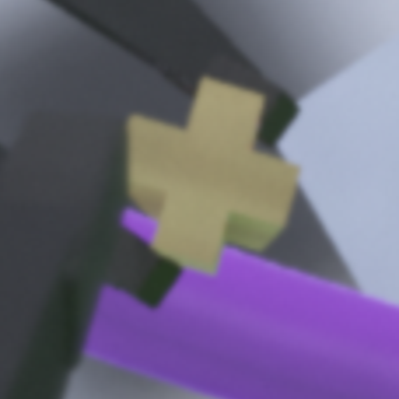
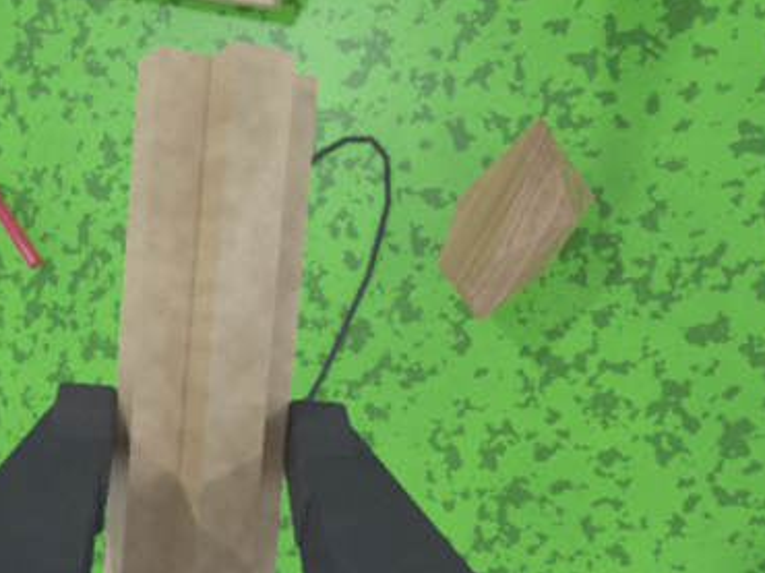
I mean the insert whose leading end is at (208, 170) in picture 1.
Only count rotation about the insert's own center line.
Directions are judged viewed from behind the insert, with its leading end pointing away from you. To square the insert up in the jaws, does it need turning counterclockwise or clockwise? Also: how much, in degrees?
counterclockwise, 19 degrees
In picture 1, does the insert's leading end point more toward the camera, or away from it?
toward
